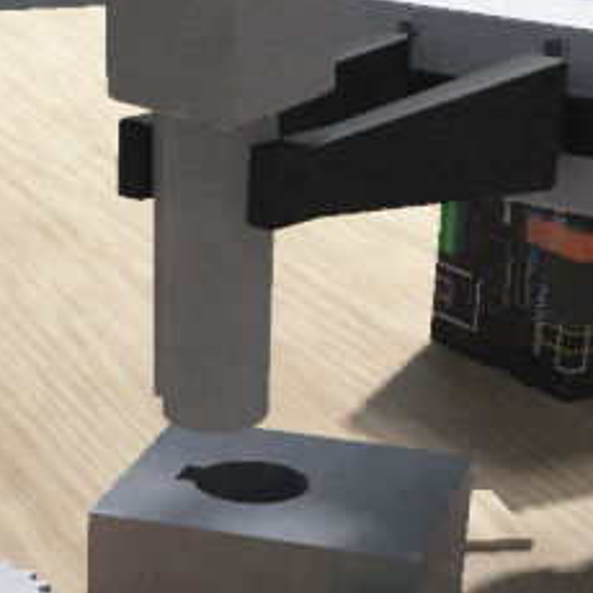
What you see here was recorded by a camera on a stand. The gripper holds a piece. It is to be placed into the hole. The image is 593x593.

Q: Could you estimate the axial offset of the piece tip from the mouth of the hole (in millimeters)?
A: 19.2

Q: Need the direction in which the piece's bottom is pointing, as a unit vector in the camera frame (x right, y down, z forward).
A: [0.02, 0.86, 0.51]

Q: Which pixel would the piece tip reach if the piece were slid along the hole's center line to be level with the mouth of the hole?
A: (211, 506)

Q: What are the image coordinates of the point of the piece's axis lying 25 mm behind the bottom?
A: (217, 284)

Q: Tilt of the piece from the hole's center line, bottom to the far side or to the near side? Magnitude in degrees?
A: 6° to the far side

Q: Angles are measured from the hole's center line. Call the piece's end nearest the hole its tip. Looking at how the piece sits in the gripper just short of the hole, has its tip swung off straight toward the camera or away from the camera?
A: Its tip has swung 6° away from the camera.

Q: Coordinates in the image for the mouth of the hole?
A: (251, 481)

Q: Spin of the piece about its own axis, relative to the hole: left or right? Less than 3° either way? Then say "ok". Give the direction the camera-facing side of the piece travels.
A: Left

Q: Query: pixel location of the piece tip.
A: (215, 410)

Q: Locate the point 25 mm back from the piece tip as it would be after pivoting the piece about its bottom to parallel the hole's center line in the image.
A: (221, 279)

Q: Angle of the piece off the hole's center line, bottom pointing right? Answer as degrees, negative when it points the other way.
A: +1

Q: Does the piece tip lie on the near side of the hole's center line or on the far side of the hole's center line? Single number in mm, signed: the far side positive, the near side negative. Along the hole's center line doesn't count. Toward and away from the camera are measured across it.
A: -13.4

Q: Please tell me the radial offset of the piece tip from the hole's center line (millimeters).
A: 15.4
